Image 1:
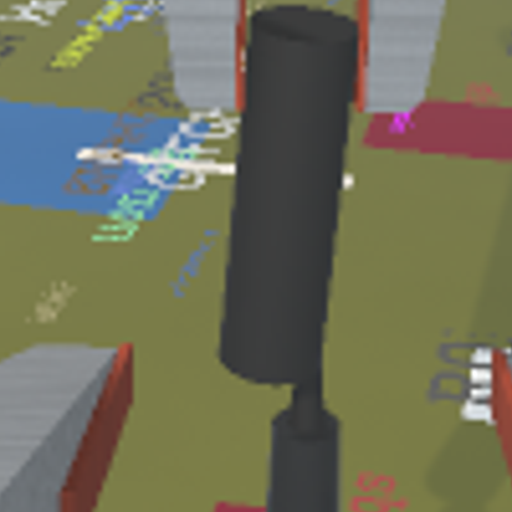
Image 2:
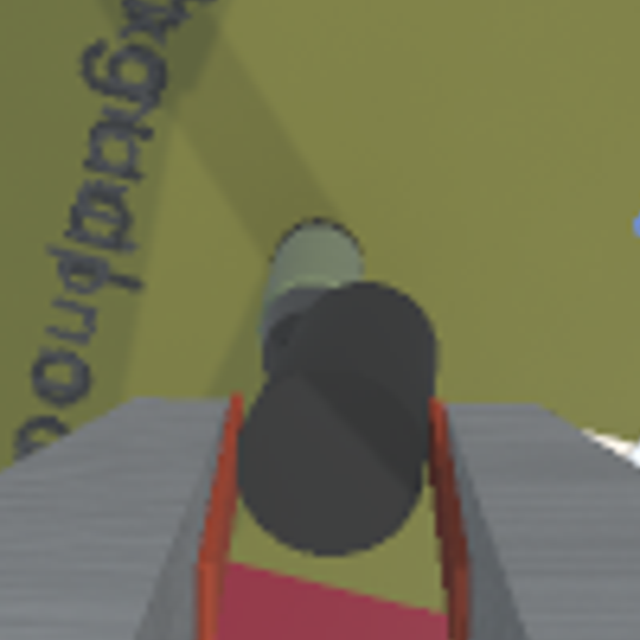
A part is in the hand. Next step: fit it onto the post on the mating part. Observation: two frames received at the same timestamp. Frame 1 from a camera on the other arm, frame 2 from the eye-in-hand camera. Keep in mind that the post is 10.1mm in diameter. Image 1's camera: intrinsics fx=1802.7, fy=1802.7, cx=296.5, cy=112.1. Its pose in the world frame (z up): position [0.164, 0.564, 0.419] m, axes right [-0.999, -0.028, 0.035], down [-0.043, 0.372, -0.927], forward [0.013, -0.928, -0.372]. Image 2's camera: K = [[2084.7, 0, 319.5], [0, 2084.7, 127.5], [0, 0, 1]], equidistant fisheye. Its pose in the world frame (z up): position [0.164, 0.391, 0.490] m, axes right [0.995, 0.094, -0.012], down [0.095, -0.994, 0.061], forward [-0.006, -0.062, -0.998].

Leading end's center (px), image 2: (365, 353)
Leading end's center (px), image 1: (269, 359)
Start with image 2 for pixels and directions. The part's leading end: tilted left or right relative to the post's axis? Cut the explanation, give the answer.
Right
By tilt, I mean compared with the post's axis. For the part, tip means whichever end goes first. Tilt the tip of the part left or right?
Left
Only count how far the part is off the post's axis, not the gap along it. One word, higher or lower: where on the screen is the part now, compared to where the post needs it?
higher
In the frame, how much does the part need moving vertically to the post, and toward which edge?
2.2 mm, toward the bottom edge
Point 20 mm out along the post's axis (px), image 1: (315, 216)
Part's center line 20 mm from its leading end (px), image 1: (284, 220)
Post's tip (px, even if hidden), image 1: (309, 355)
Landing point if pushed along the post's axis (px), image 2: (365, 352)
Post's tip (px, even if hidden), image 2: (307, 376)
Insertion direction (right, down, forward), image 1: [-0.03, 0.93, 0.37]
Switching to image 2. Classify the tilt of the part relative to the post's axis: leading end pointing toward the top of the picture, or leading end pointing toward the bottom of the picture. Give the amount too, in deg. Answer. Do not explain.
0°
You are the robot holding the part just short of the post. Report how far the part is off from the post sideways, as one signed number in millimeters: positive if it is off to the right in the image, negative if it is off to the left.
+5.3 mm
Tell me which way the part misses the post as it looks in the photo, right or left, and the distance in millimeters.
Right, 5.3 millimeters
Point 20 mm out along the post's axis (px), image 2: (302, 419)
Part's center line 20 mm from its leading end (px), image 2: (352, 394)
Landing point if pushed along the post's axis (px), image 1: (269, 363)
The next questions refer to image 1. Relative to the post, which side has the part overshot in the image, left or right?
Left
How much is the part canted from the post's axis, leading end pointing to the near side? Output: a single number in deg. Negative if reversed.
0
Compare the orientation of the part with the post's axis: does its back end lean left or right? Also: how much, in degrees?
4° right
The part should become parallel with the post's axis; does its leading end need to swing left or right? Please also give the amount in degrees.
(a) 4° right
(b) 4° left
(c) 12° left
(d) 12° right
a
